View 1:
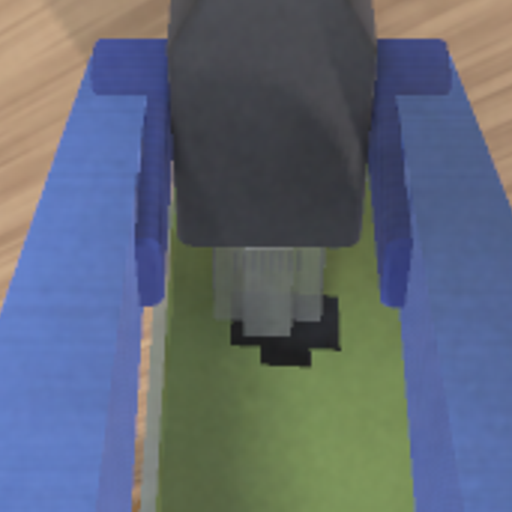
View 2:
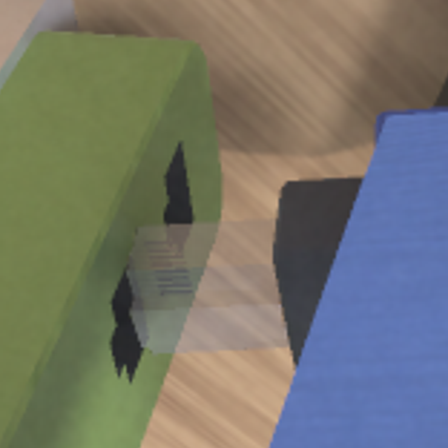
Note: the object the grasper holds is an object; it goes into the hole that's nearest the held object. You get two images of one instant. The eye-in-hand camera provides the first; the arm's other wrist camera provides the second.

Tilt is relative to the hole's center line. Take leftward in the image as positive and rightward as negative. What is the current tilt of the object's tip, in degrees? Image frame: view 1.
-5.4°

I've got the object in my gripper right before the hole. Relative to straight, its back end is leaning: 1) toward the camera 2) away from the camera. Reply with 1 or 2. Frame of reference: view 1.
2

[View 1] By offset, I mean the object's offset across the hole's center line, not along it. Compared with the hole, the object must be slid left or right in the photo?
Right

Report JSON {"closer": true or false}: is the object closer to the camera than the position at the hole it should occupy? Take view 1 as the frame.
{"closer": false}

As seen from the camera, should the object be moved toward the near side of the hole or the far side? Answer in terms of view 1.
near

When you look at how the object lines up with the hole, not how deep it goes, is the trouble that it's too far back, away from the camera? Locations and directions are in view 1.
Yes
